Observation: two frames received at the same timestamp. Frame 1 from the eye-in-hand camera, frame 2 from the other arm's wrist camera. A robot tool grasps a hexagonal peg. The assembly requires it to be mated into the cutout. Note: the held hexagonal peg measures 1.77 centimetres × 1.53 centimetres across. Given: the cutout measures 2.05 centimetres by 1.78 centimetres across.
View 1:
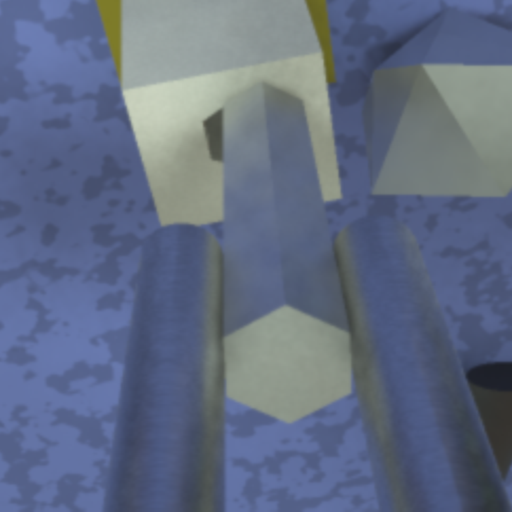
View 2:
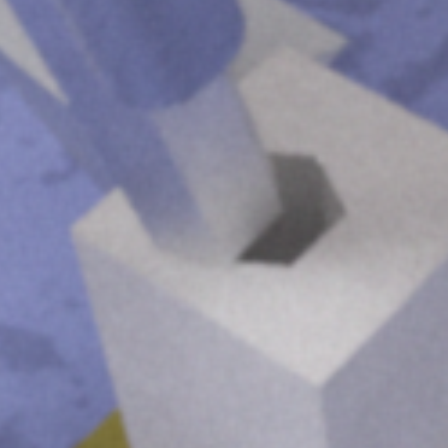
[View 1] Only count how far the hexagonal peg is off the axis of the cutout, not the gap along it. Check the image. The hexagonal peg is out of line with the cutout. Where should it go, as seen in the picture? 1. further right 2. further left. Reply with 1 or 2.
2
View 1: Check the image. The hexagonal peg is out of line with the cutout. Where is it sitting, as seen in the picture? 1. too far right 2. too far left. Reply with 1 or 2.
1
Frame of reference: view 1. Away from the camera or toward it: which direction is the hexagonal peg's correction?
Away from the camera.
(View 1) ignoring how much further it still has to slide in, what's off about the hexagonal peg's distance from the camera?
it's too close
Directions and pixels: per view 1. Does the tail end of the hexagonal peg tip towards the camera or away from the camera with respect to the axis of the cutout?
Towards
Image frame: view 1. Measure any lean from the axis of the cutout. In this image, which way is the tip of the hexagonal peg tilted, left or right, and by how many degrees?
Right, 3 degrees
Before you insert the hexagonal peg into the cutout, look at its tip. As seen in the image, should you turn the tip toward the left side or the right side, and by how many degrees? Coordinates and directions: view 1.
The left side, 3 degrees
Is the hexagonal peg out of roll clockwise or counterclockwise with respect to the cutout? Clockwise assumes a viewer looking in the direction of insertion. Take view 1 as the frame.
Clockwise
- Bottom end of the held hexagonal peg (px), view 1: x=263, y=123
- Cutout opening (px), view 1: x=250, y=132
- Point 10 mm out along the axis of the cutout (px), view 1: x=257, y=166
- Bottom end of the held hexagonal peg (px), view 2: x=212, y=199
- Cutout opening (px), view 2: x=262, y=206
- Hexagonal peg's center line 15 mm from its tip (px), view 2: x=179, y=135
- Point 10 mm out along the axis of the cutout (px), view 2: x=254, y=148
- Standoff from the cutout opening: 4 mm
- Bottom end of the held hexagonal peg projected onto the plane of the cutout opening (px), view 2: x=216, y=221
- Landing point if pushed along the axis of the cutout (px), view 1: x=261, y=110
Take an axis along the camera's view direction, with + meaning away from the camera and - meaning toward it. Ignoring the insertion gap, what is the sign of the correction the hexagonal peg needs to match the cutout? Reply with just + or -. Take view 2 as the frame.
+
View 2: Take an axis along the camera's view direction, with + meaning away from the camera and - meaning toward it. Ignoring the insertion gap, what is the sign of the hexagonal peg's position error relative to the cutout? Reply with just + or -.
-
